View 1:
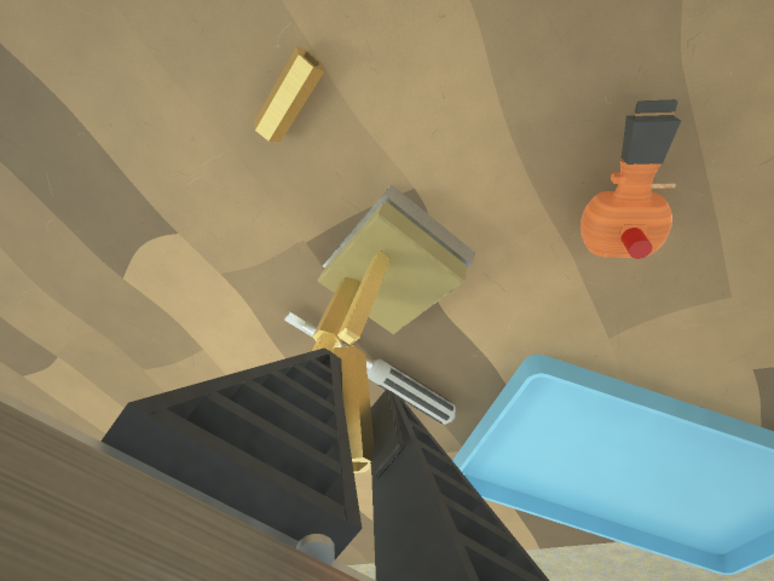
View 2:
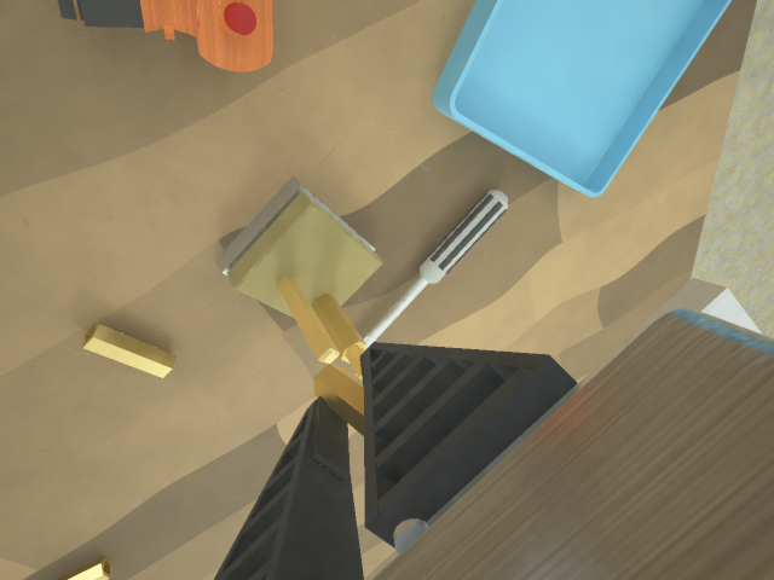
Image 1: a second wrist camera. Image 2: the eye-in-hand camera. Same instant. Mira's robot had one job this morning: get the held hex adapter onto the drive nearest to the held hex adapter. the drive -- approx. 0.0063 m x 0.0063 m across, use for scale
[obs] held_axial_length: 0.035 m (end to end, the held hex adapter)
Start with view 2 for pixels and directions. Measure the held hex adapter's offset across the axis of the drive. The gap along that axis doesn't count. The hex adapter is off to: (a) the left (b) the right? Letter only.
a
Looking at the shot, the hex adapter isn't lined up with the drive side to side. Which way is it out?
Left
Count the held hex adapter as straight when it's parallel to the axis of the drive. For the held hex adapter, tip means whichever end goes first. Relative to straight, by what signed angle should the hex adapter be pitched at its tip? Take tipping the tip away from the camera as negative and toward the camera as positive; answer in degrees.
+15°
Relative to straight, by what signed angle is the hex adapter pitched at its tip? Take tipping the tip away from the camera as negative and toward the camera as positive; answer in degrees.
-15°
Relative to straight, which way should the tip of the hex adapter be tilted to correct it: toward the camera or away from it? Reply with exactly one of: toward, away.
toward
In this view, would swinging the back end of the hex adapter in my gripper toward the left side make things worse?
No
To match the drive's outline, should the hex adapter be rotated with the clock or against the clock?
with
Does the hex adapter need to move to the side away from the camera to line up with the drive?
Yes
